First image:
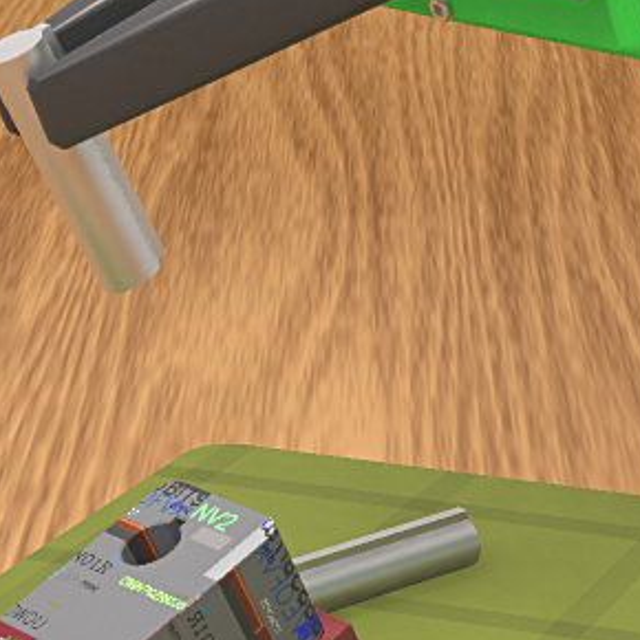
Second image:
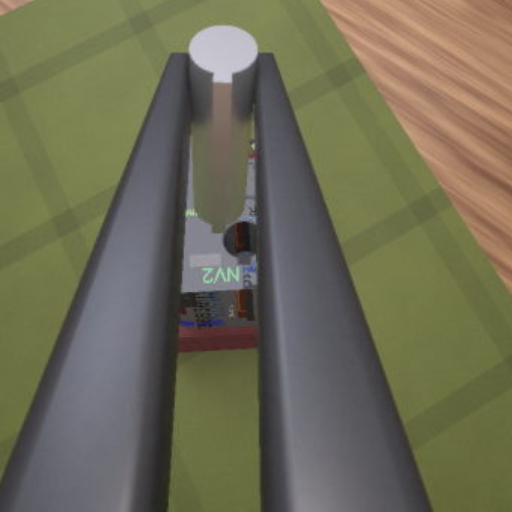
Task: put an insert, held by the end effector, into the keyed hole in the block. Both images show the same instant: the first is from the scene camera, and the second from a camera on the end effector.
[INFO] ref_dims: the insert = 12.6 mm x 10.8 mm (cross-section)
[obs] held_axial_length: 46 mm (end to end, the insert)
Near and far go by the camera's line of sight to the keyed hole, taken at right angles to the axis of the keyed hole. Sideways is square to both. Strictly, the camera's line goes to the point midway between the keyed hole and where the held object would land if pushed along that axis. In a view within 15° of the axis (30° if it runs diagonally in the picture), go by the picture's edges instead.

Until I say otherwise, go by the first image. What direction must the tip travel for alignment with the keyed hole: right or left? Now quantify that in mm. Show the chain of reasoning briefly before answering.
Tip at (131, 275), keyed hole at (150, 542)
Gap along the axis ≈ 48.1 mm
Pushed straight in, it lands at (233, 489)
Its miss has a component of 98.6 px right
Scale that way ≈ 5.66 px/mm
Offset = 98.6 / 5.66 = 17.4 mm
Answer: Left, 17.4 mm

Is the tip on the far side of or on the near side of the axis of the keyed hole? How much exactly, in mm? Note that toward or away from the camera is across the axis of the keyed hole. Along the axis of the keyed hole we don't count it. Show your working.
The first image: tip at (131, 275), keyed hole at (150, 542)
The second image: tip at (219, 202), keyed hole at (243, 238)
Let g be the gap along the axis, d the offset away from the first image's camera, and s the offset to the right in the first image
s ≈ 17.4 mm
In the first image it looks 42.4 mm out along the axis: 0.84 g + 0.54 d - 0.01 s = 42.4
In the second image it looks -4.4 mm across the axis (right is positive): 0.89 d - 0.46 s = -4.4
Solving: g = 48.1 mm, d = 4.0 mm
Answer: Far side, 4.0 mm

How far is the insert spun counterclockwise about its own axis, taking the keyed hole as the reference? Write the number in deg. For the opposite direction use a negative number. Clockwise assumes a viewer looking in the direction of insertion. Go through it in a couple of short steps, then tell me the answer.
Across its tip, its midline runs from (103, 295) to (158, 254)
Matched to the keyed hole, that would run from (104, 296) to (158, 254)
So it's rolled about 2° clockwise
Answer: -2

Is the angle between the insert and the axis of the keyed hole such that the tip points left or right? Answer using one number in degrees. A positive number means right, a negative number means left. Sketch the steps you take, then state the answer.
Tip at (131, 275)
30 mm back along its center line: (54, 127)
If it were straight, that would be at (61, 130)
The difference has a component of 5.5 px left
At about 6.1 px/mm, that's 5.5 / 6.1 = 0.9 mm
Its tail end leans asin(0.9 / 30) = 2° that way, so its tip points right
Answer: 2

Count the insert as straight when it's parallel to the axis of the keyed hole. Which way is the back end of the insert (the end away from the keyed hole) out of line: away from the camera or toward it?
Away from the camera

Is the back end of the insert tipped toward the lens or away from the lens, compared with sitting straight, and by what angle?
Away from the lens, 4°
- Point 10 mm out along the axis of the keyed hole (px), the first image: (128, 500)
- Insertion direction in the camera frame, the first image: [0.29, 0.77, 0.57]
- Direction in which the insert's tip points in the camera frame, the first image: [0.35, 0.79, 0.51]
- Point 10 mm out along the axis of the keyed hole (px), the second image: (242, 220)
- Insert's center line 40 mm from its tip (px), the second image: (222, 73)
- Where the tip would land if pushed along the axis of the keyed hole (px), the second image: (231, 299)

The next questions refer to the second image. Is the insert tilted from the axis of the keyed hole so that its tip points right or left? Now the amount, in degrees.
Left, 5°

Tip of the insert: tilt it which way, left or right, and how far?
5° to the right
